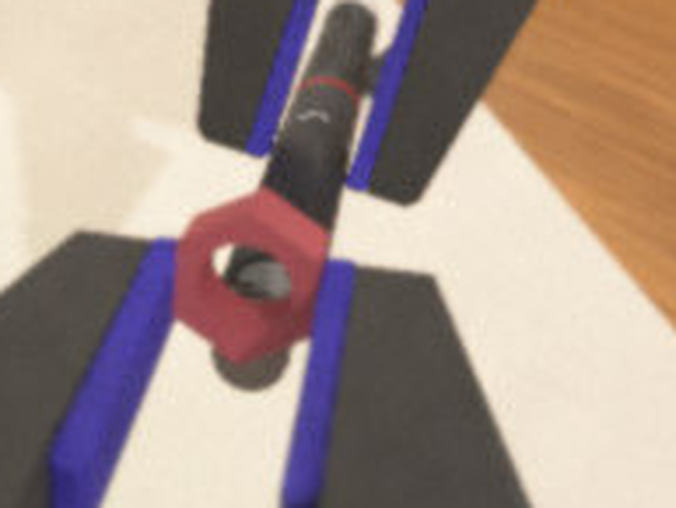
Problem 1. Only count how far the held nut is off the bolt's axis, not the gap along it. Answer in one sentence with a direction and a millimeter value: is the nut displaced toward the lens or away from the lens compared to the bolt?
It is displaced 8.1 mm toward the lens.
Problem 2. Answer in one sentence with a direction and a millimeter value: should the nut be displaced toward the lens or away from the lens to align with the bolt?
It should be displaced 8.1 mm away from the lens.
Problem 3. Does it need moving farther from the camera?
Yes.
